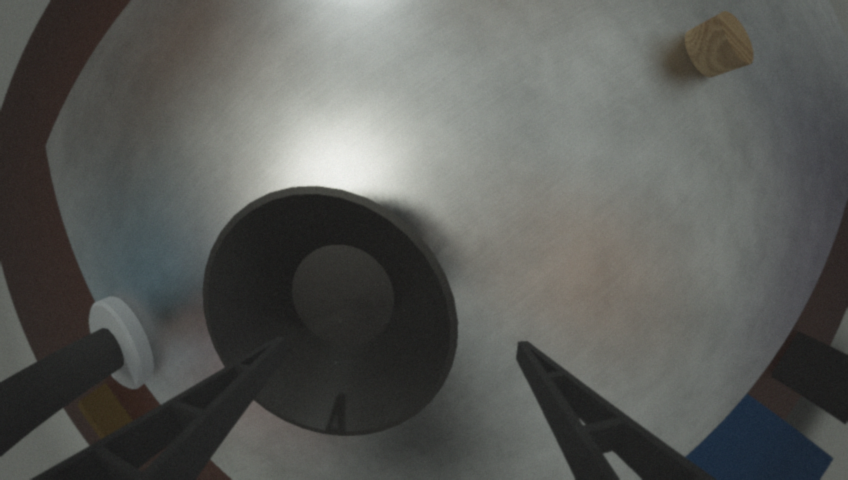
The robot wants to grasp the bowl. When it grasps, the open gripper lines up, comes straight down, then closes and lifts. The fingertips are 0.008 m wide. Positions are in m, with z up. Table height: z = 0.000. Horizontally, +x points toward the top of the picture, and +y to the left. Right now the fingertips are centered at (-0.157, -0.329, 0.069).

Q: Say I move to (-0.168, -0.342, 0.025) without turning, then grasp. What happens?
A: It swings in the fingers, since they grip too far from its center of mass.
